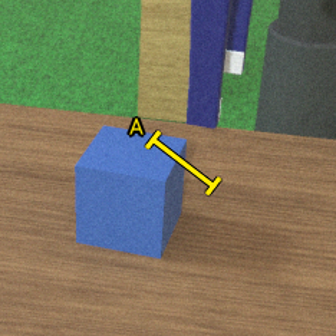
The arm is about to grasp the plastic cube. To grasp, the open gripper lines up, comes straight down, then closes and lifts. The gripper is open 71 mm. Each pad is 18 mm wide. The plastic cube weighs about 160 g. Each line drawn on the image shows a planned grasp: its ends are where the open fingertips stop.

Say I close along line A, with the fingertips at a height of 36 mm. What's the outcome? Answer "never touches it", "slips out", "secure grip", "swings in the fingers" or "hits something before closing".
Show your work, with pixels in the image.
Open fingertips: [153, 139] and [213, 186]
Way in: clear.
The fingers overlap it by 20 mm from their tips.
They meet a corner or a slope.
That's too steep for friction to hold.
Answer: slips out
